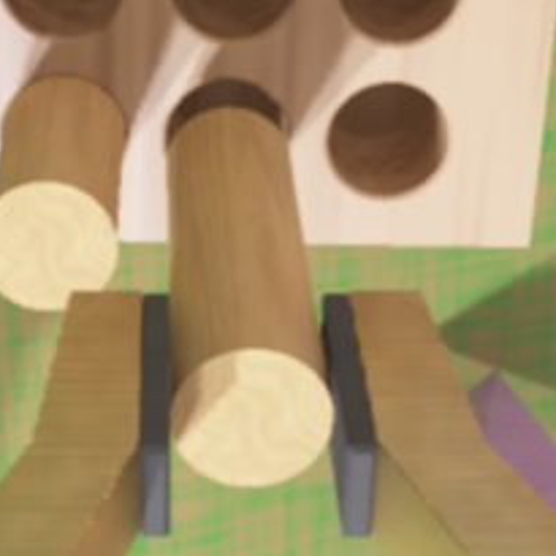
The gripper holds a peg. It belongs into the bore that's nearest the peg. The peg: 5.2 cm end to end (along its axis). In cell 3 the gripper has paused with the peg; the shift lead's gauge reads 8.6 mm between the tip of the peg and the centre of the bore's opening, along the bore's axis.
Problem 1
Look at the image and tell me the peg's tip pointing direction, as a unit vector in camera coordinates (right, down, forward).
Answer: [-0.01, -0.49, 0.87]
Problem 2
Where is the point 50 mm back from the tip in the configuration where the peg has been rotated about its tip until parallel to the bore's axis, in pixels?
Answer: (245, 380)
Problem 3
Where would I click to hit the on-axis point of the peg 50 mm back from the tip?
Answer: (250, 407)
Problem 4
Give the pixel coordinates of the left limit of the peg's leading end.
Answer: (166, 170)
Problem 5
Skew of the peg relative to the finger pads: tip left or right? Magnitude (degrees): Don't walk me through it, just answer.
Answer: left, 0.3°
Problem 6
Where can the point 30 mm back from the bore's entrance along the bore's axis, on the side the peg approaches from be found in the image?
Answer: (234, 244)
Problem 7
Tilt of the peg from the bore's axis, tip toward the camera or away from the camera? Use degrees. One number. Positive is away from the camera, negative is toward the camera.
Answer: -3.2
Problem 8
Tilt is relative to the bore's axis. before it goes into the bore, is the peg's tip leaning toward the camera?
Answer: yes
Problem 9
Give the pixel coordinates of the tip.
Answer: (228, 165)
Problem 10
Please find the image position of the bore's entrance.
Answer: (226, 138)
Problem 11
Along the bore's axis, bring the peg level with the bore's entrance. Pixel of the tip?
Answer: (226, 137)
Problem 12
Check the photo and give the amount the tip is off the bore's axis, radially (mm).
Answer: 0.1 mm
